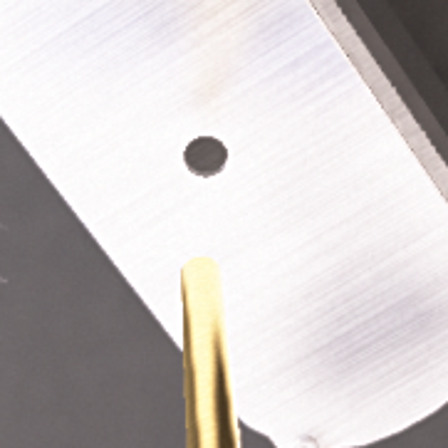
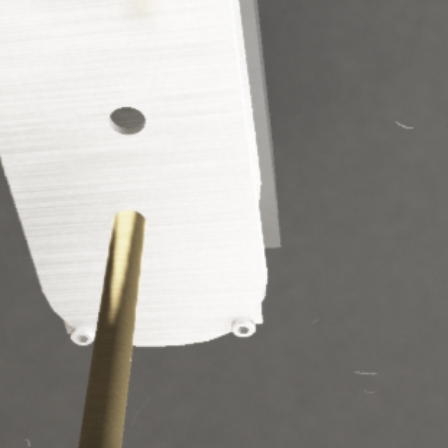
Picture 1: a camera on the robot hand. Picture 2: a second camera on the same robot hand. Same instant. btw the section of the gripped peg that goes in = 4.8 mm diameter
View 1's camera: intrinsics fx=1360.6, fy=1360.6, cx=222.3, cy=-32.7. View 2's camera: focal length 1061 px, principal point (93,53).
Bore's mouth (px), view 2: (127,121)
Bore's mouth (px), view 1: (205,156)
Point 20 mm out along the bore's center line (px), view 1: (203,228)
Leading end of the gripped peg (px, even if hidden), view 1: (201,272)
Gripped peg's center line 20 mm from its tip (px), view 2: (114,333)
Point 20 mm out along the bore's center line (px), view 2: (120,211)

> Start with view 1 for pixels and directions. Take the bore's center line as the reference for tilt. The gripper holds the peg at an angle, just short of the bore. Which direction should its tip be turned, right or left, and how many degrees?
Right, 3 degrees
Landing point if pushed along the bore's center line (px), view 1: (204,179)
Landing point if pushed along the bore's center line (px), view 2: (137,107)

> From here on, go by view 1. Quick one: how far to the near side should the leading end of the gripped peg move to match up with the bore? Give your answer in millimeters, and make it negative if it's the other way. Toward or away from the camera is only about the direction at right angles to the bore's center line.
+3.3
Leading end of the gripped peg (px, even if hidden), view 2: (129,219)
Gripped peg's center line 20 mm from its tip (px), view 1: (208,372)

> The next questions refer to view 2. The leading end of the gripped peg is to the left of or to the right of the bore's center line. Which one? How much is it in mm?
1.5 mm right

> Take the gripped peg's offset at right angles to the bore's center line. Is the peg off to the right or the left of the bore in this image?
The right
